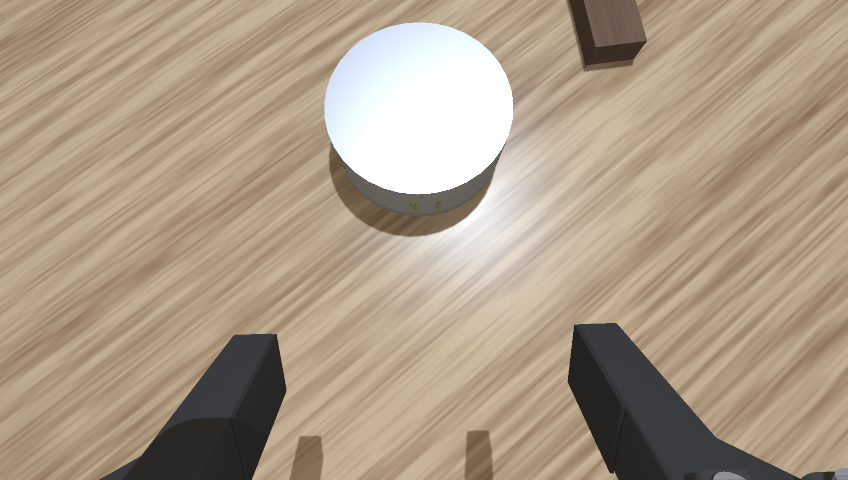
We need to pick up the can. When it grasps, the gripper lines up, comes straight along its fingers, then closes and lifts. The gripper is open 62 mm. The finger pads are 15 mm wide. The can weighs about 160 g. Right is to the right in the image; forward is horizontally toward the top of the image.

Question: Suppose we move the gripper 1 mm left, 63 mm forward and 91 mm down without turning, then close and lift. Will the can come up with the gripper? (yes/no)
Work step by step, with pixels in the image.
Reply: Open fingertips: (354, 206) and (494, 201)
Their height above the table: 28 mm
Way in: clear.
The fingers overlap it by 5 mm from their tips.
They only catch its edge, so the first finger pushes it aside.
Answer: no

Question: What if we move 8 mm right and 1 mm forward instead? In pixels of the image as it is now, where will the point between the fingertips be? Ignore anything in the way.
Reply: (463, 351)

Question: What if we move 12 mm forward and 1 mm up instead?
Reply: (426, 300)
